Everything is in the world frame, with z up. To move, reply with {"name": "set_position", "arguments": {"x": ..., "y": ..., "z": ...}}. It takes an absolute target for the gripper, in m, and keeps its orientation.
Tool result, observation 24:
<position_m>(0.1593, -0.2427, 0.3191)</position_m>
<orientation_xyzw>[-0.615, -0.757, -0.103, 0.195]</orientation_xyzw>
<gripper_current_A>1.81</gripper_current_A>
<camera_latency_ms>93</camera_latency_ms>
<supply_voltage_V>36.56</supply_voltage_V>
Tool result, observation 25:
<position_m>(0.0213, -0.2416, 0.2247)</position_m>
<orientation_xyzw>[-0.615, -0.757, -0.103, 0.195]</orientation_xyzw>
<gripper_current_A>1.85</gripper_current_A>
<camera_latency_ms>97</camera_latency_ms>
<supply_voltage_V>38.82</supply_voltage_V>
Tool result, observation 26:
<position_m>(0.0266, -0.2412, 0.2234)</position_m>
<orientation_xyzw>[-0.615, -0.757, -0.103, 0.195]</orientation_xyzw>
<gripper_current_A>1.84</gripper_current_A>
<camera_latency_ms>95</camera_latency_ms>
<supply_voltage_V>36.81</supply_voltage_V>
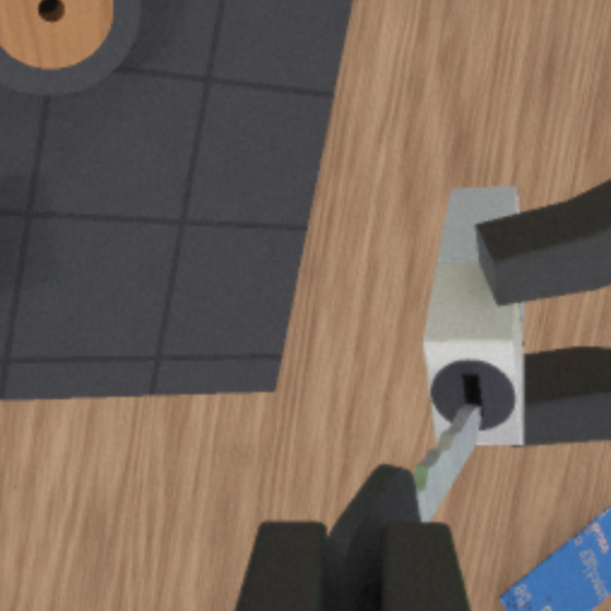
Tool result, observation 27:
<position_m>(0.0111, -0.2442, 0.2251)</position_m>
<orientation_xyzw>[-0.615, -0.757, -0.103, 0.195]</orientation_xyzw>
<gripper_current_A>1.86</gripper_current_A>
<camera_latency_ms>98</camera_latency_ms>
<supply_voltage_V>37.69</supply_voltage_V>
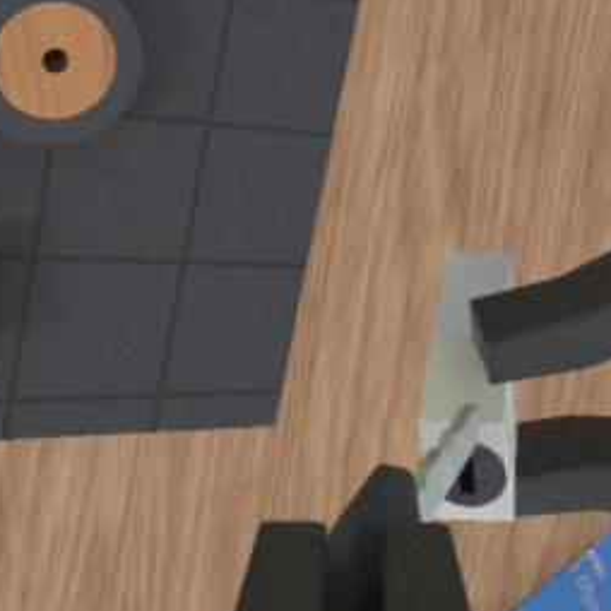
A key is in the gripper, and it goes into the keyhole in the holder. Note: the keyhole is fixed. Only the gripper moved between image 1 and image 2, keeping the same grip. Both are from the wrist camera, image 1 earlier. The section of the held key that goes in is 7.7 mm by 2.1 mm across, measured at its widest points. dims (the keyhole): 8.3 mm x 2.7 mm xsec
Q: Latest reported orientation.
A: [-0.615, -0.757, -0.103, 0.195]

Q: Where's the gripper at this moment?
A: (0.0111, -0.2442, 0.2251)
